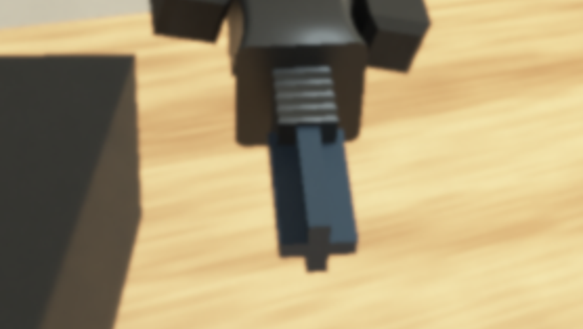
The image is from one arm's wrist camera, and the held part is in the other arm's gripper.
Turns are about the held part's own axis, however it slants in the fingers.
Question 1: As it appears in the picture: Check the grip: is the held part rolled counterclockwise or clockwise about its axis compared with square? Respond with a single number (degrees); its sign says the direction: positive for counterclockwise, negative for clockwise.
16
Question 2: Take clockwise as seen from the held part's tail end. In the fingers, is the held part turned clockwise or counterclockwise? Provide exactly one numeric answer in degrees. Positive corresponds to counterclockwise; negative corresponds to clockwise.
-16
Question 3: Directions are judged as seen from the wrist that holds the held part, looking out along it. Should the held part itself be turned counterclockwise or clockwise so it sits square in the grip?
counterclockwise
